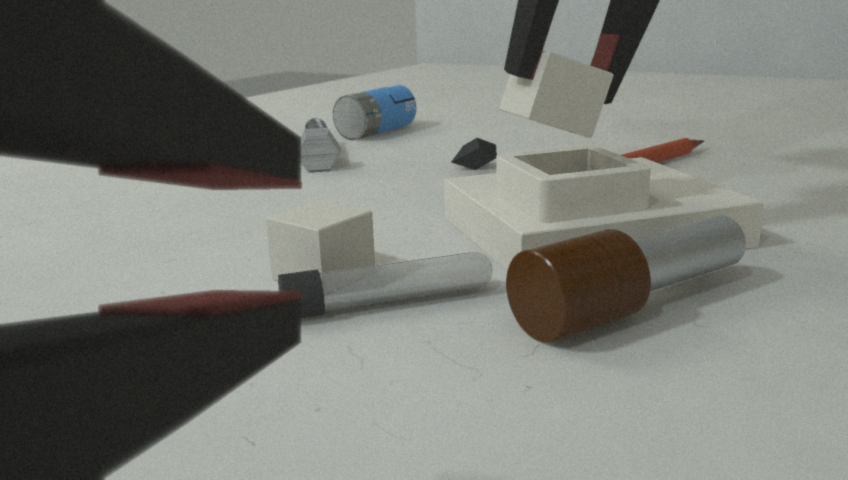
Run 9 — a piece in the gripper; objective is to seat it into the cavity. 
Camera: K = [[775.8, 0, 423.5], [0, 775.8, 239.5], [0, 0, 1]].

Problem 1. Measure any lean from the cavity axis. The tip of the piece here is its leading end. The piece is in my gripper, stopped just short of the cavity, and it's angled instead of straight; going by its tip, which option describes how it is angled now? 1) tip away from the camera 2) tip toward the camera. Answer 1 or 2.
2
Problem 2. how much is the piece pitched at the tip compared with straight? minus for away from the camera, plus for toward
+10.7°
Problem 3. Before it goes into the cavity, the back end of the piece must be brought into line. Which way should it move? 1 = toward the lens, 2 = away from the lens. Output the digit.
1
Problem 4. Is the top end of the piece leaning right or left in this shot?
Right.
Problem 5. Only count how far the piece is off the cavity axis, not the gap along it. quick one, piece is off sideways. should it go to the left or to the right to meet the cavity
to the right
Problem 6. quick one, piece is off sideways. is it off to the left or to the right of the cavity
to the left
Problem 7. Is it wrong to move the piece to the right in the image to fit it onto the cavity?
No
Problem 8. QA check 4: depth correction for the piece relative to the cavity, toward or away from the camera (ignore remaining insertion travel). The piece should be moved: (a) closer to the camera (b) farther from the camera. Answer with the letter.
b
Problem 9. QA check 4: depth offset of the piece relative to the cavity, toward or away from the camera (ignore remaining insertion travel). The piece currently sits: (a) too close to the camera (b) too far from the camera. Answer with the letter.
a
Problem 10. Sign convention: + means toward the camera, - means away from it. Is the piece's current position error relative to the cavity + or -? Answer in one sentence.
The error is +.
